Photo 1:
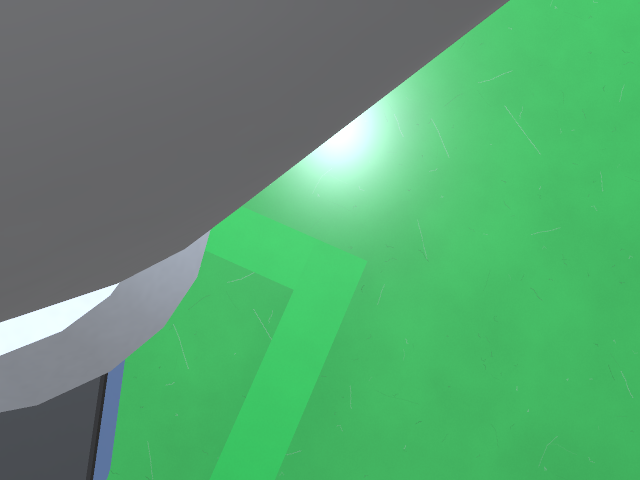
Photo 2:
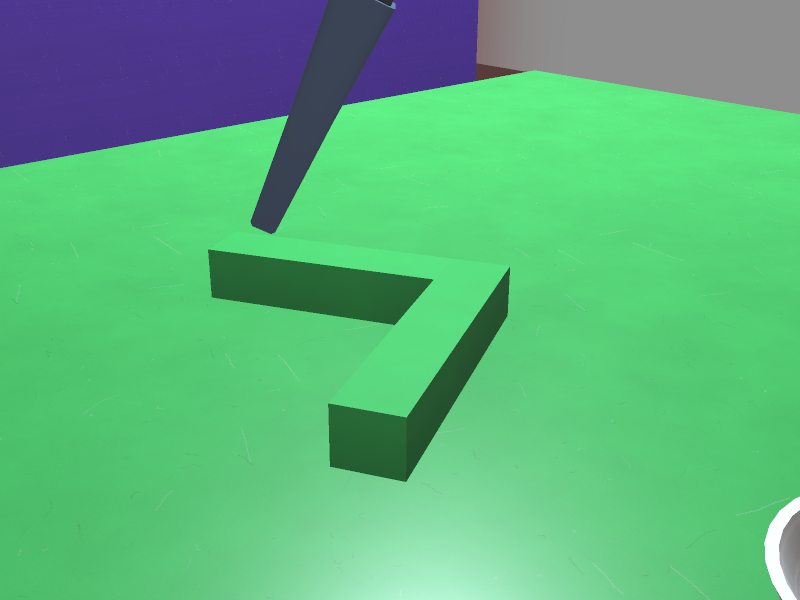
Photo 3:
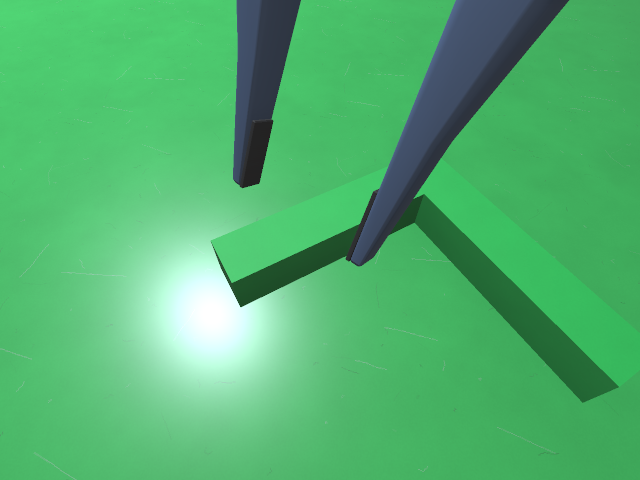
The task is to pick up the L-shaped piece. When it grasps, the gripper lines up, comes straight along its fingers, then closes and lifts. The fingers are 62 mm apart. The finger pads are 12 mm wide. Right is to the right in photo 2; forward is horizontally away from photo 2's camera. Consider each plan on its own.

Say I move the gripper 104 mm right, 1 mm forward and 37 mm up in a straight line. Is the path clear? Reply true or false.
true

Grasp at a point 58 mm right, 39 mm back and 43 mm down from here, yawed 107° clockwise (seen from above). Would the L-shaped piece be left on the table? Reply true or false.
true

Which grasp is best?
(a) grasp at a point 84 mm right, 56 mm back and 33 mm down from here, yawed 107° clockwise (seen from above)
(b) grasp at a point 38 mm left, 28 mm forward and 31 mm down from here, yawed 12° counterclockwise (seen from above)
(a)

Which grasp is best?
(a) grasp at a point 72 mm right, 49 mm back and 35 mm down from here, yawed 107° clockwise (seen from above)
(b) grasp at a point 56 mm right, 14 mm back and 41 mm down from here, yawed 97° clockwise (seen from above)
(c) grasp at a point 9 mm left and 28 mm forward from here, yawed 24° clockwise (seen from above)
(a)

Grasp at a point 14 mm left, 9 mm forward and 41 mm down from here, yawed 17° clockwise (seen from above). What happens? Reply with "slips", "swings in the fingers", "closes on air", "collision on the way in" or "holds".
holds

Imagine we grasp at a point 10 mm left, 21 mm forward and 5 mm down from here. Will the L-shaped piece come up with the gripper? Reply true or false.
false

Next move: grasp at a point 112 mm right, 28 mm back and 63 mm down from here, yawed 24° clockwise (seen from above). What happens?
A finger hits the table on the way in.

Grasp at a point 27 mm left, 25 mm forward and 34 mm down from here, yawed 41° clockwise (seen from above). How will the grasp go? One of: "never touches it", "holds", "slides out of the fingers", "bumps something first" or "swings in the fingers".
swings in the fingers
